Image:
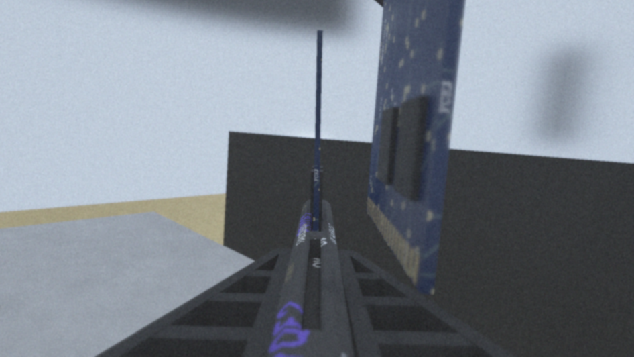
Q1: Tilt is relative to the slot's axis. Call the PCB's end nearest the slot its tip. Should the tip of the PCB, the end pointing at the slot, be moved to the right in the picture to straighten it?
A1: Yes
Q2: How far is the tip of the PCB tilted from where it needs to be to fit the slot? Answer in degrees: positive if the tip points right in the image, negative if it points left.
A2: -2°
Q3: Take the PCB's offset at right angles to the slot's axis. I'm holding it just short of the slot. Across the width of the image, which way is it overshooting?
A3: To the right.
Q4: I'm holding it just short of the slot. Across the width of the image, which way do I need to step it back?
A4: To the left.
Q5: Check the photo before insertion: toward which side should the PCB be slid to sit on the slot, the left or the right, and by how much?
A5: The left, 14 mm
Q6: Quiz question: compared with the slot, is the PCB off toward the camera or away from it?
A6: Toward it
